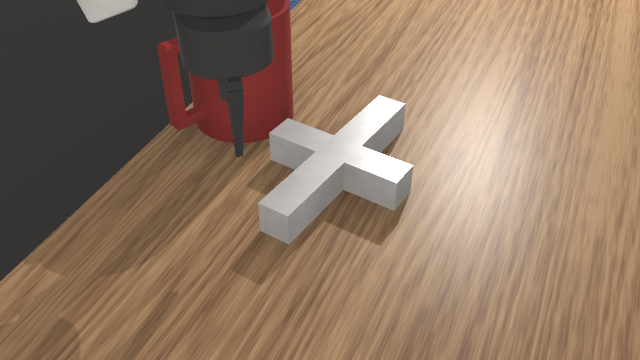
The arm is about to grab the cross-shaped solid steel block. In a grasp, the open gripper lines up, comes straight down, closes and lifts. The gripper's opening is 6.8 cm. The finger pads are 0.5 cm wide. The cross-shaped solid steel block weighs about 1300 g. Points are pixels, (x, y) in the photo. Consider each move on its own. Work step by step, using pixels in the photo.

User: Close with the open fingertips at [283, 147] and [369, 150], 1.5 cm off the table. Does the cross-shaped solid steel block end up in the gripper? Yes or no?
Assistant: Way in: a finger hits the cross-shaped solid steel block at [280, 137].
Answer: No

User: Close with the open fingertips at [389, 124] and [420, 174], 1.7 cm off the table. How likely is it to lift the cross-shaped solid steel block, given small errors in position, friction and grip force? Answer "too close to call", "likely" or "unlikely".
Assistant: Way in: a finger hits the cross-shaped solid steel block at [387, 114].
Answer: unlikely
